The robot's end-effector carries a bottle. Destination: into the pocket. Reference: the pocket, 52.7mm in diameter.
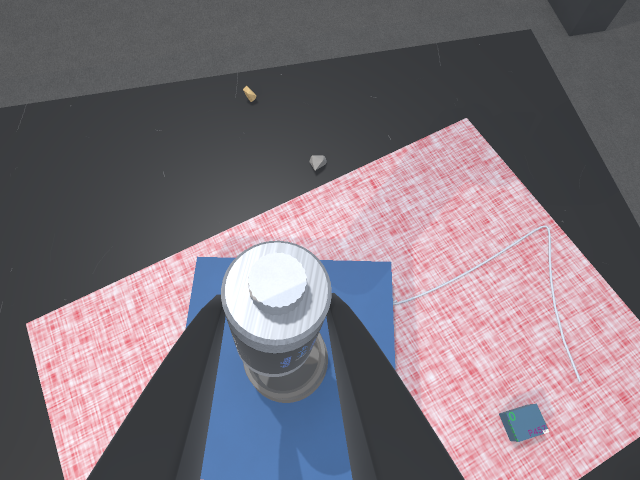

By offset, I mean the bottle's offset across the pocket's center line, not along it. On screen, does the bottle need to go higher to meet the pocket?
No

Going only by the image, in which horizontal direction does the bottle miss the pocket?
Leftward

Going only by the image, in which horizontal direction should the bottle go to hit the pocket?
Rightward

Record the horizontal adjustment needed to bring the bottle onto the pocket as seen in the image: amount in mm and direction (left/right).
2 mm right

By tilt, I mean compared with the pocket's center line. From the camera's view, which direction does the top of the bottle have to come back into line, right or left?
Left

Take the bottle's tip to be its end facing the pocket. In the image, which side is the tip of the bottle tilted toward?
Left

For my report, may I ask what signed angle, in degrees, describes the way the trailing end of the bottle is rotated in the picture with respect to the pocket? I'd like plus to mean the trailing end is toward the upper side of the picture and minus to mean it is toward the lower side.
+3°

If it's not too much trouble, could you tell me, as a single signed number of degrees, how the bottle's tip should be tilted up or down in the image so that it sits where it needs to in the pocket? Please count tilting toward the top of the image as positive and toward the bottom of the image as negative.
+3°

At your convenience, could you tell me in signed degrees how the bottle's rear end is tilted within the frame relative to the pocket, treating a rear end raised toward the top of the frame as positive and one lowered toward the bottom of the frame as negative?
+3°
